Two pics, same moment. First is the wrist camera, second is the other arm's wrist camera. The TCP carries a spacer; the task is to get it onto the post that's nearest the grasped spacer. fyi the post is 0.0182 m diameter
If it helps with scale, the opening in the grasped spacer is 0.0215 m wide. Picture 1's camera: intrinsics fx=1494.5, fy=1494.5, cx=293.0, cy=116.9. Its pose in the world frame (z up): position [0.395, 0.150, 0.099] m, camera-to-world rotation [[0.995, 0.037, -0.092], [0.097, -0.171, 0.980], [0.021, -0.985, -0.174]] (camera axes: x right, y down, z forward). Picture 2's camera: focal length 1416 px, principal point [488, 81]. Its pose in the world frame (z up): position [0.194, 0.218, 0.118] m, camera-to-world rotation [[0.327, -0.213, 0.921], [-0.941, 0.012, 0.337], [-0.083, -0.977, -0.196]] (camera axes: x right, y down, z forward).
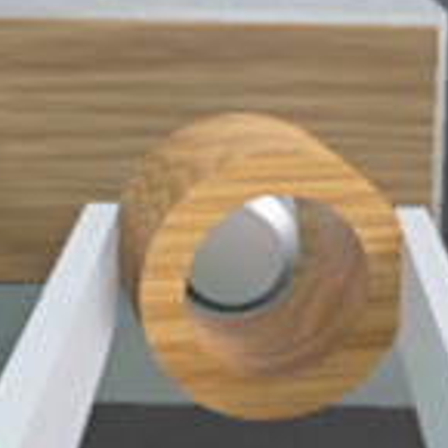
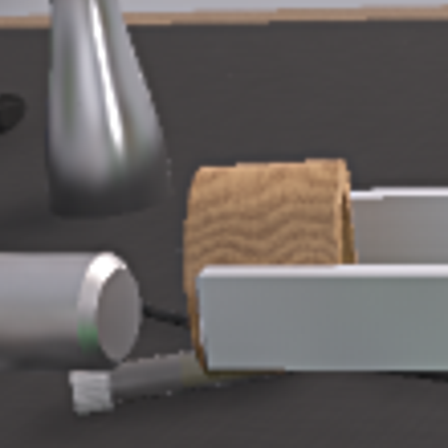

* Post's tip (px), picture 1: [232, 254]
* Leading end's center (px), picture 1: [235, 235]
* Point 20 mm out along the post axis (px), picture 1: [228, 297]
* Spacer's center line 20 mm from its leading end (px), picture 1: [275, 284]
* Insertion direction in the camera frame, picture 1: [-0.02, -0.17, 0.98]
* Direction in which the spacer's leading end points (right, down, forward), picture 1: [-0.26, -0.20, 0.94]
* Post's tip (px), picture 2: [118, 313]
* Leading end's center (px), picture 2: [205, 271]
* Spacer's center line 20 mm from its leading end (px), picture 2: [337, 263]
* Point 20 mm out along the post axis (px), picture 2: [239, 313]
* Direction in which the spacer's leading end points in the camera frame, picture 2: [-1.00, 0.06, -0.02]
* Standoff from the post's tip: 15.0 mm
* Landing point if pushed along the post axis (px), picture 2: [115, 271]
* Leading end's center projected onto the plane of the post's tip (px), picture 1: [237, 207]
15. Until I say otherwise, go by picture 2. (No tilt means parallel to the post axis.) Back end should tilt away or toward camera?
toward
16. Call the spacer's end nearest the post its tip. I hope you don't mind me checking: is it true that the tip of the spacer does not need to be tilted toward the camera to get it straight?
Yes
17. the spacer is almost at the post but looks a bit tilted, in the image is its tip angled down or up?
its tip is angled down.
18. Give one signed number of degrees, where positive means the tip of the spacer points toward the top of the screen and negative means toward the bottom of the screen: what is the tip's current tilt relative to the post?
-3
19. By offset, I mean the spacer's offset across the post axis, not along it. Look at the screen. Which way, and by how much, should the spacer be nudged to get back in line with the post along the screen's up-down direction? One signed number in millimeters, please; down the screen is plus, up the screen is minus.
+6.4 mm
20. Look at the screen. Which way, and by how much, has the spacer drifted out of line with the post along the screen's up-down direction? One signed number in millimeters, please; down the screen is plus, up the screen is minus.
-6.4 mm
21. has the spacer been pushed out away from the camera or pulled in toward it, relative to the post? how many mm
pulled in toward the camera, 1.6 mm
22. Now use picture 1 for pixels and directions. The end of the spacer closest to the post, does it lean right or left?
It leans left.
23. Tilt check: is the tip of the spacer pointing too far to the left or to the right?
left
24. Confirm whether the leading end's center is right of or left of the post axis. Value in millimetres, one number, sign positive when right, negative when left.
0.8
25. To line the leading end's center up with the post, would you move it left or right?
Left
